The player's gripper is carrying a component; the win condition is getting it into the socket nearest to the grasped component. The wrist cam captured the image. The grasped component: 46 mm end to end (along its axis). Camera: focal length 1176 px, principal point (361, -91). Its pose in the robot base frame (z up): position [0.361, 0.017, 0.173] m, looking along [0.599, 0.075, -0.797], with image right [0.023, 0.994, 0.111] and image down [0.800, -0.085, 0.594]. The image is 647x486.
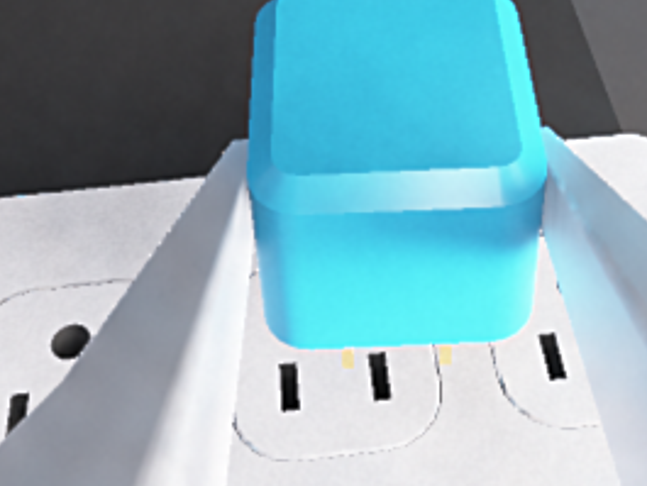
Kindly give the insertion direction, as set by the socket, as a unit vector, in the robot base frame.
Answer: [1.00, 0.00, 0.00]

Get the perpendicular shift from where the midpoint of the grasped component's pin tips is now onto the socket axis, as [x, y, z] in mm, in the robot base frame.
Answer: [0.0, -8.7, -2.8]

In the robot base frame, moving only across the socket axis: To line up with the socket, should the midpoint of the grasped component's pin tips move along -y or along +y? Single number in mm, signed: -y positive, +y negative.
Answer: 8.7

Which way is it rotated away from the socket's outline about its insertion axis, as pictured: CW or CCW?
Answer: CW

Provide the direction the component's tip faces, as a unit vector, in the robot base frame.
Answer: [1.00, 0.00, 0.00]

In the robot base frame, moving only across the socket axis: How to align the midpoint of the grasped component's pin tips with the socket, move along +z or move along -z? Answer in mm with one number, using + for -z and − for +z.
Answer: 2.8

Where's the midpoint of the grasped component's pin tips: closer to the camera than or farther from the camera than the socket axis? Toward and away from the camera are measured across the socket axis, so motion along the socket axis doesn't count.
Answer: Closer

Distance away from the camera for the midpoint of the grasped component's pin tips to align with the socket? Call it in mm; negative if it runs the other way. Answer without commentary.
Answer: 2.1
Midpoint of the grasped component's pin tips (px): (393, 313)
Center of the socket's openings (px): (331, 348)
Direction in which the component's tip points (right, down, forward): [0.02, 0.80, 0.60]
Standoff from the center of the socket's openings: 11.0 mm
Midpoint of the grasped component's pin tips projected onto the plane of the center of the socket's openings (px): (394, 359)
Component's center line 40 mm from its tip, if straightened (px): (391, 108)
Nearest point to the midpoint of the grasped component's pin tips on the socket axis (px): (328, 302)
